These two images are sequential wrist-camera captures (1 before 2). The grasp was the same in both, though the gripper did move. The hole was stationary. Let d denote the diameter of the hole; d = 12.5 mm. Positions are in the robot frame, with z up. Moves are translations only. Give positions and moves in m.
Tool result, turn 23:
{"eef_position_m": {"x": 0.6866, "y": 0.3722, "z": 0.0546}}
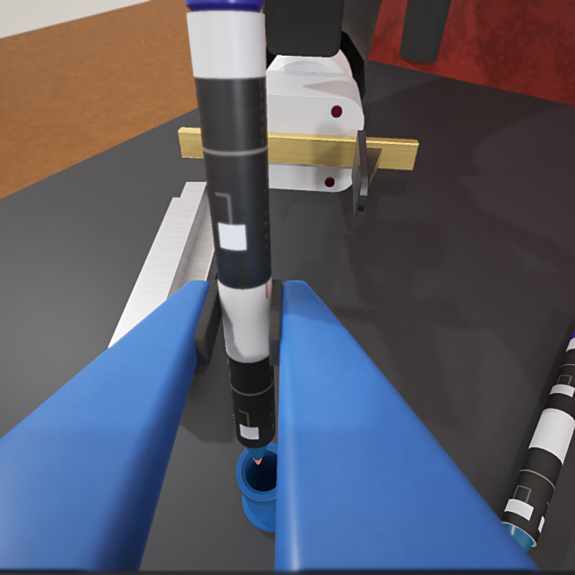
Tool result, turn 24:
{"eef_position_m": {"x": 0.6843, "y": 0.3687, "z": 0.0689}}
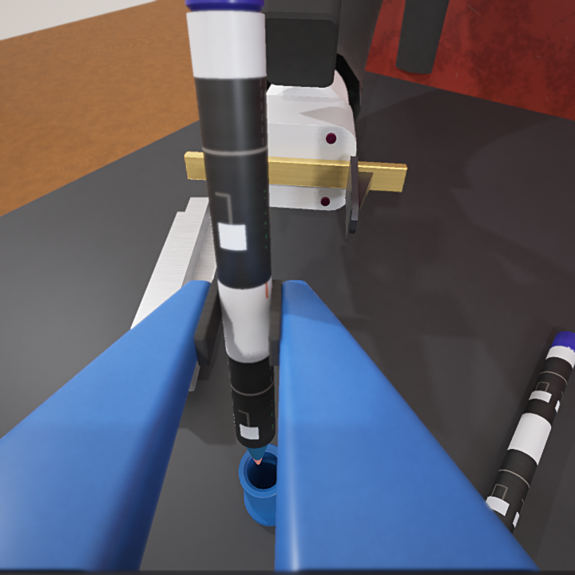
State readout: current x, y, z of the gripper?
{"x": 0.6843, "y": 0.3687, "z": 0.0689}
